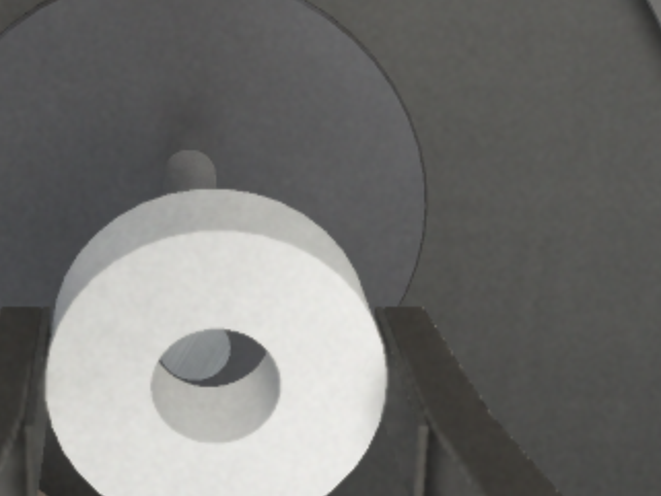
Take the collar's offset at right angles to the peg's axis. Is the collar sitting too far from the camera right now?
No

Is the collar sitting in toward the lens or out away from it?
in

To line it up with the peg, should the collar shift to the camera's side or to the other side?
the other side

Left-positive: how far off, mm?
-2.0 mm

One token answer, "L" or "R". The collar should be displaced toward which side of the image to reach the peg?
L

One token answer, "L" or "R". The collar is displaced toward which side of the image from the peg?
R
